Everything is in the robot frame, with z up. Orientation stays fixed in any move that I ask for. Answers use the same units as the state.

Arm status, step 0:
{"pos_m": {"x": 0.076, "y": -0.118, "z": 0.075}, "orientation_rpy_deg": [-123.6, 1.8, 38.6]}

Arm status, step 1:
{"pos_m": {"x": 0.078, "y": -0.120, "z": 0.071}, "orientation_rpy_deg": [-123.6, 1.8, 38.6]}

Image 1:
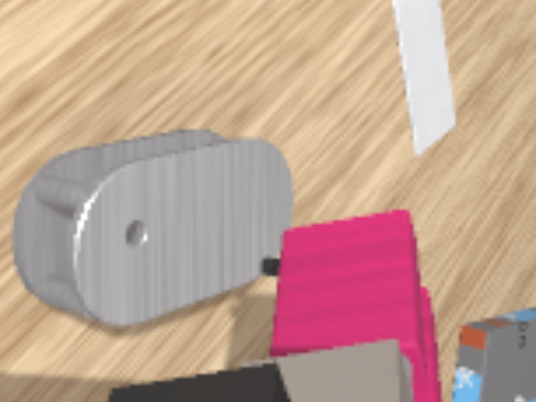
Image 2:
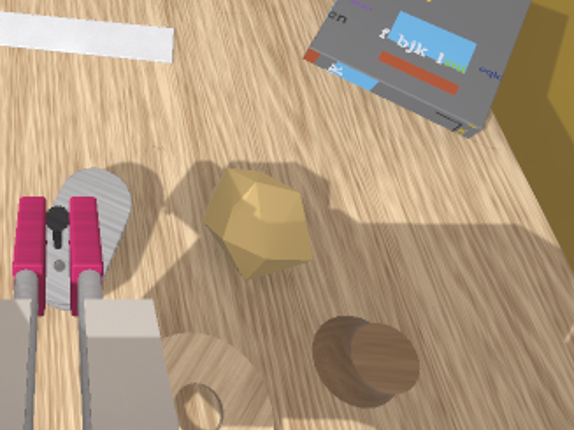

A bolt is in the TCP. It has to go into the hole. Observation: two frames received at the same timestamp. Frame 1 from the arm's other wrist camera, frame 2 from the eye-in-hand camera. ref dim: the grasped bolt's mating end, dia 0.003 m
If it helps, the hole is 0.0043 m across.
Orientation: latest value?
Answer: [-123.6, 1.8, 38.6]
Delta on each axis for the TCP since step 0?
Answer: {"x": 0.002, "y": -0.002, "z": -0.004}
